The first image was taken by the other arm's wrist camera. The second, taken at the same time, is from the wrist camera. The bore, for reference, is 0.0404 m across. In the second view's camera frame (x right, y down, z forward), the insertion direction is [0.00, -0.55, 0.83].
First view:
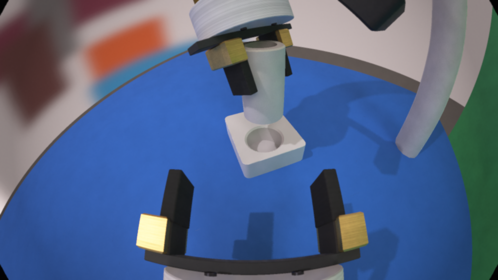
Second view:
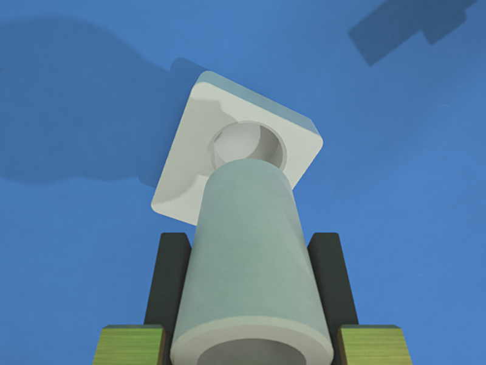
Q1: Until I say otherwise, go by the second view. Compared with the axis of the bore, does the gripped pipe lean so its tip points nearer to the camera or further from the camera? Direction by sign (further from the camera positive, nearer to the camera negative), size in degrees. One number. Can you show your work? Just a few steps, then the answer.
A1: Tip at (247, 197)
50 mm back along its center line: (250, 300)
If it were straight, that would be at (250, 300)
The difference has a component of 0.2 px further from the camera
At about 2.04 px/mm, that's 0.2 / 2.04 = 0.1 mm
Its back end leans asin(0.1 / 50) = 0° that way
Answer: 0
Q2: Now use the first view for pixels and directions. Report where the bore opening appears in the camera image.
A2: (264, 137)
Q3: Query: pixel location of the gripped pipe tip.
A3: (263, 112)
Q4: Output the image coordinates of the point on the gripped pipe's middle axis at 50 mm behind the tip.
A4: (261, 64)
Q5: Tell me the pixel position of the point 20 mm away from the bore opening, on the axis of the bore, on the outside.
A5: (264, 123)
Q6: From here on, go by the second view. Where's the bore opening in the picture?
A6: (246, 159)
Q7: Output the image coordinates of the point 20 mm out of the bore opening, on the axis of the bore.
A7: (247, 178)
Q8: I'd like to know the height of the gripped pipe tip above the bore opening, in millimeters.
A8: 34.8 mm
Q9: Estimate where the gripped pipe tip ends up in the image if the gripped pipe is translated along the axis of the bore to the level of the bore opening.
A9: (246, 159)
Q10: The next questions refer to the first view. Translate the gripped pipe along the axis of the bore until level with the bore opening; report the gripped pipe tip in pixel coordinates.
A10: (264, 137)
